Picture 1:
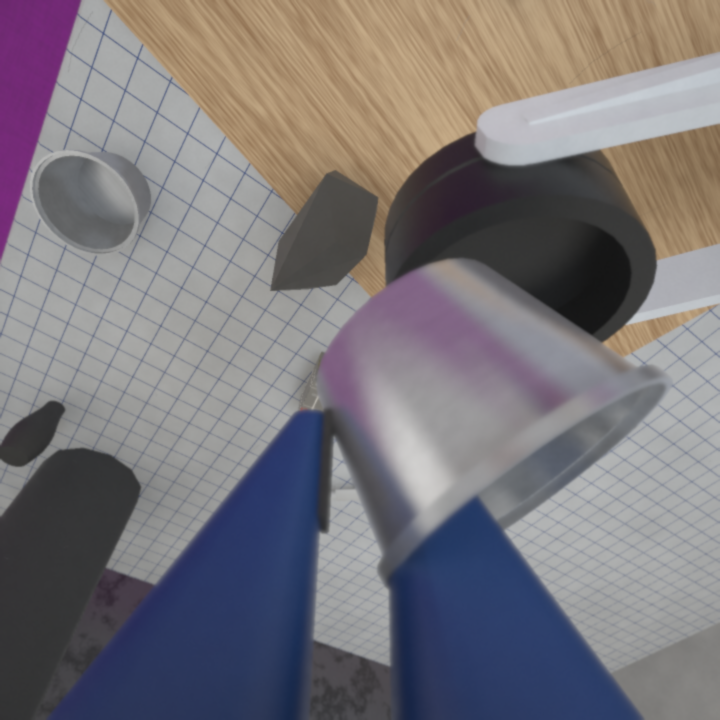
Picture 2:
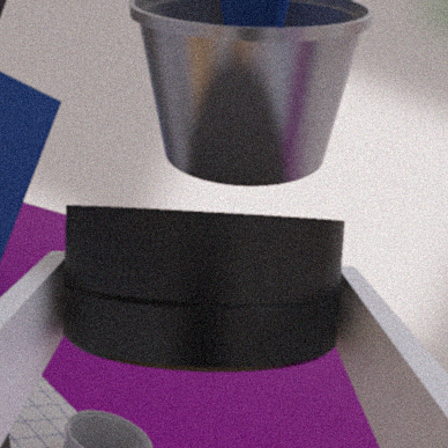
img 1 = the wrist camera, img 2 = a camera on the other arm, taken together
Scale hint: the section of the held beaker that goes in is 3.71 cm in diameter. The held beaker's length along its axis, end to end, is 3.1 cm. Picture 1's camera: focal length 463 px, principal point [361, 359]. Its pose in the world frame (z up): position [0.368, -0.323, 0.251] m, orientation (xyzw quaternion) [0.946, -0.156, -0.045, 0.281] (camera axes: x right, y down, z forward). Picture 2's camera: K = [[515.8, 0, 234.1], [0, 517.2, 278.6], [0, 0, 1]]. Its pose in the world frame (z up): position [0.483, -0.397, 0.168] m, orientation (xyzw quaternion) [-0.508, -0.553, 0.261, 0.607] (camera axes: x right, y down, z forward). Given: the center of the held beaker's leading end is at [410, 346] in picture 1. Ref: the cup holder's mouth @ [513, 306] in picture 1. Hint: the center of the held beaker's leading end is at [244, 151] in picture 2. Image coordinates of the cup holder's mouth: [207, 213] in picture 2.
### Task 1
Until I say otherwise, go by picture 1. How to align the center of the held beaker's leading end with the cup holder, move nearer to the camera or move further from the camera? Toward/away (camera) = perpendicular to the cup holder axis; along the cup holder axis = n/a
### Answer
Further
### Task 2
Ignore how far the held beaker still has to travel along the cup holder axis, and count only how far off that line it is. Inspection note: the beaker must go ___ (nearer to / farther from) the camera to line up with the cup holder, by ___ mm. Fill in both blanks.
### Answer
Farther from, 11.9 mm
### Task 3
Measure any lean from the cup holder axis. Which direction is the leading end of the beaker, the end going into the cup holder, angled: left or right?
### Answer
left
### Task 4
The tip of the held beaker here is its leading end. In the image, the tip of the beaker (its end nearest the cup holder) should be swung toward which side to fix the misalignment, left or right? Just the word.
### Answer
right
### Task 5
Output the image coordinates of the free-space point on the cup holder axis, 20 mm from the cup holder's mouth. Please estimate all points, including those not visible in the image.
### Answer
[533, 387]
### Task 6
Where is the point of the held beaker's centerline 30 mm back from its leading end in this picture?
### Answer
[524, 488]
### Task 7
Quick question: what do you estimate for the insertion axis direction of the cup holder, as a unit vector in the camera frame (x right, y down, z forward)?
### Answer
[0.01, -0.81, 0.59]
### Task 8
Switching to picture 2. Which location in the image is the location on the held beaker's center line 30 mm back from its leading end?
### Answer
[251, 7]
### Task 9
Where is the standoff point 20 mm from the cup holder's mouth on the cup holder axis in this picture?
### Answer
[212, 107]
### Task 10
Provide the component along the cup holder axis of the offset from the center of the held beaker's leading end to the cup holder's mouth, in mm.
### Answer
15.2 mm
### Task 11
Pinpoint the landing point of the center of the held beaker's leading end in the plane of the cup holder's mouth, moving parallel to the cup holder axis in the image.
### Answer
[241, 216]
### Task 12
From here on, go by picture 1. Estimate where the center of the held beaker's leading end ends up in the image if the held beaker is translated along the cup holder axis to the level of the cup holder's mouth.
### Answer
[406, 284]
